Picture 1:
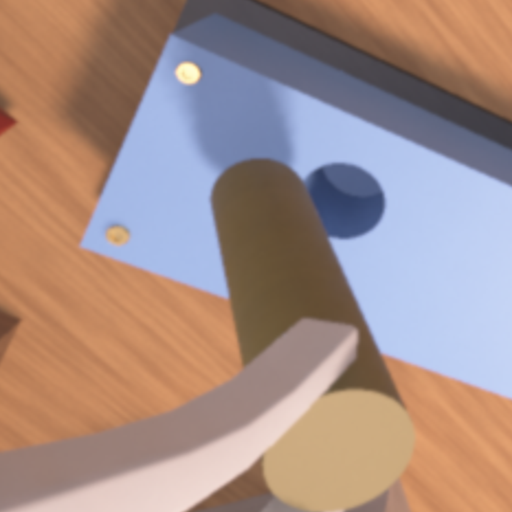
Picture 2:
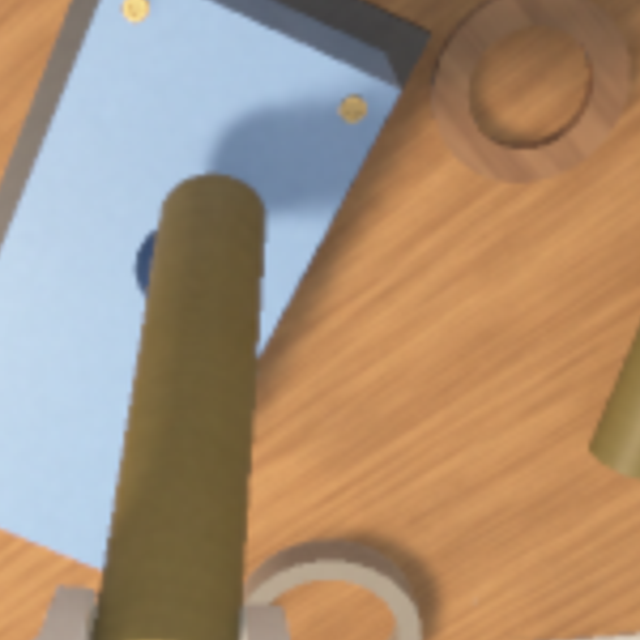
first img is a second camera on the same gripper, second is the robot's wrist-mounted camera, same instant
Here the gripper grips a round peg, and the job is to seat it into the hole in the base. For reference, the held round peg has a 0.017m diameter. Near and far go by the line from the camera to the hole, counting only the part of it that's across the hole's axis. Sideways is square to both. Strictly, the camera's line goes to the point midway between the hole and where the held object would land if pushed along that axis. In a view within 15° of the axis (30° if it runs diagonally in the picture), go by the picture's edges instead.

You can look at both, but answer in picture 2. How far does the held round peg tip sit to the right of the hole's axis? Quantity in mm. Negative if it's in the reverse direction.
3.5

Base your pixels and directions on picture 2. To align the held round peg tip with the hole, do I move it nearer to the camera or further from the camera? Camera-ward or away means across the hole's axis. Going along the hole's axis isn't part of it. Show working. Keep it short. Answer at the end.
Picture 2: leading end at (212, 220), hole at (185, 269)
Picture 1: leading end at (259, 198), hole at (342, 201)
Let g be the gap along the axis, d the offset away from picture 2's camera, and s the offset to the right in picture 2
s ≈ 3.5 mm
In picture 2 it looks -8.1 mm out along the axis: 0.33 g + 0.94 d - 0.02 s = -8.1
In picture 1 it looks 5.6 mm out along the axis: 0.35 g - 0.29 d - 0.89 s = 5.6
Solving: g = 13.8 mm, d = -13.4 mm
Answer: further

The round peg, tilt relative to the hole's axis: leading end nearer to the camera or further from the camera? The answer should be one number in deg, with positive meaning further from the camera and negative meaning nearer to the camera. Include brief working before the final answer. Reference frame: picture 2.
If it were straight, the round peg would be seen about 17° from end-on
It's seen about 34° from end-on
Its back end leans 34 - 17 = 17° further from the camera, so its leading end points nearer to the camera
Answer: -17
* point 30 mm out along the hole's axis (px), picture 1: (317, 252)
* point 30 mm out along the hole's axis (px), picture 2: (176, 334)
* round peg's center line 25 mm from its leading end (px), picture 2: (201, 319)
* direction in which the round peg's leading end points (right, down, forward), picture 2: [0.13, -0.72, 0.68]
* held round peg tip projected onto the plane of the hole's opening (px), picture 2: (215, 195)
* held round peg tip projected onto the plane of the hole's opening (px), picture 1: (275, 178)

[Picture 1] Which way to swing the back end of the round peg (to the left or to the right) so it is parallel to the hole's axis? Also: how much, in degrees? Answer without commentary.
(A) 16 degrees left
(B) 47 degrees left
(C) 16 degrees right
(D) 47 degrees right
A

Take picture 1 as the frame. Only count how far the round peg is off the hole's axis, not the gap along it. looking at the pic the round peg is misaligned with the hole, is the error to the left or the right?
to the left

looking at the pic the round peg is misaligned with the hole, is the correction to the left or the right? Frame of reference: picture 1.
to the right
